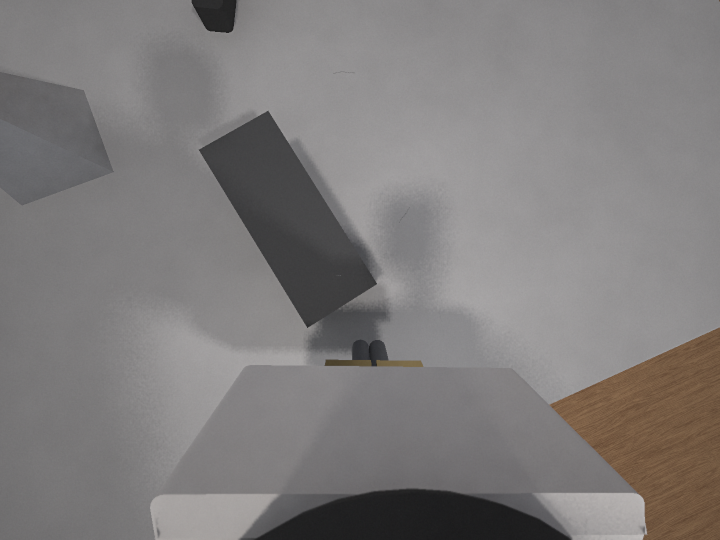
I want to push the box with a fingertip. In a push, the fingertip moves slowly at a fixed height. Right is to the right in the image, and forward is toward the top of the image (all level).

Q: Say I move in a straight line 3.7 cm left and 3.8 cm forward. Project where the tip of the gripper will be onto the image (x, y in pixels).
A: [299, 283]

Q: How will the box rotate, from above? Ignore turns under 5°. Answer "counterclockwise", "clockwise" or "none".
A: clockwise

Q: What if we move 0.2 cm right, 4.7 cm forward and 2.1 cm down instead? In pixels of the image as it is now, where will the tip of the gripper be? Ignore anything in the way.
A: [369, 269]

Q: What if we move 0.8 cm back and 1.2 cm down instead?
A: [367, 363]

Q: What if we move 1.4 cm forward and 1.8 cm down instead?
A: [366, 323]

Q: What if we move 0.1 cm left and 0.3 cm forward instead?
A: [367, 348]
